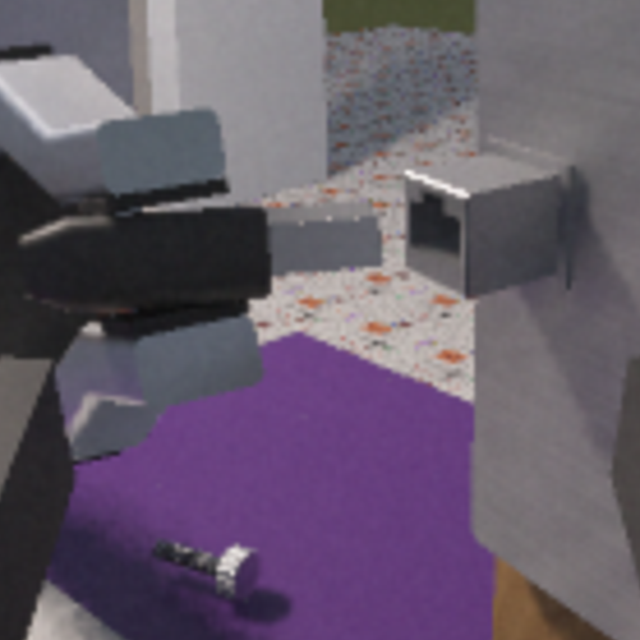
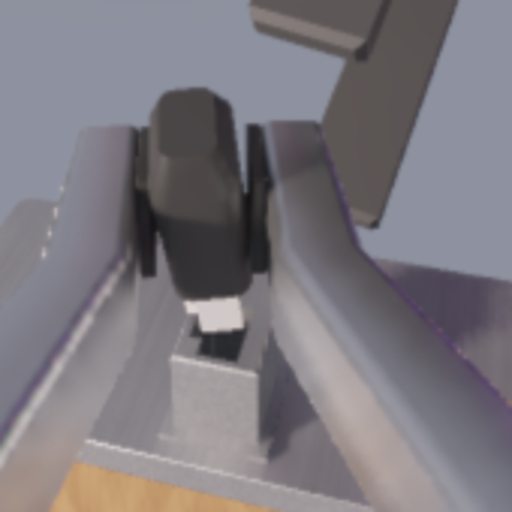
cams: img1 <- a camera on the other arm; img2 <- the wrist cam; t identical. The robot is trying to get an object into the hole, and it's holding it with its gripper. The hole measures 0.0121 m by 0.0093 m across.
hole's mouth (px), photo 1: (433, 233)
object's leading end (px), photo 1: (372, 240)
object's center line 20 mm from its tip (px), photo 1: (224, 252)
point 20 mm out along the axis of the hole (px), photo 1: (306, 261)
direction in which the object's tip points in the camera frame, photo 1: [0.97, -0.05, 0.22]
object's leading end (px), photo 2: (221, 297)
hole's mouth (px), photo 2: (225, 331)
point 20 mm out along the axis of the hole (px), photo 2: (224, 238)
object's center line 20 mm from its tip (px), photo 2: (207, 230)
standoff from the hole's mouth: 9 mm
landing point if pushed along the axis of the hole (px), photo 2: (221, 337)
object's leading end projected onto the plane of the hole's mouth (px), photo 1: (427, 228)

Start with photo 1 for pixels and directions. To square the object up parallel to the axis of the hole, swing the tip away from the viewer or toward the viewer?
away

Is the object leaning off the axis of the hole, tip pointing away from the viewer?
no

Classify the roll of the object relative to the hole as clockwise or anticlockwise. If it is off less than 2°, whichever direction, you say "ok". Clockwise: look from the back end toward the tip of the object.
anticlockwise

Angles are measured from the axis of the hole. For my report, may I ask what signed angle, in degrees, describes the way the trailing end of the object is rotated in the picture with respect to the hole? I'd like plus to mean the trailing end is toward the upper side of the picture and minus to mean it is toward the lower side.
+7°

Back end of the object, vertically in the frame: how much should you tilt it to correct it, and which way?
7°, down

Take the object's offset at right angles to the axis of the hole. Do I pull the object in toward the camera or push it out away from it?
Pull it in toward the camera, 1 mm.

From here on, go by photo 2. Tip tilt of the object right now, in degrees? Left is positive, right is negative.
-5°

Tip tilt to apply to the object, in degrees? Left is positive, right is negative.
+5°
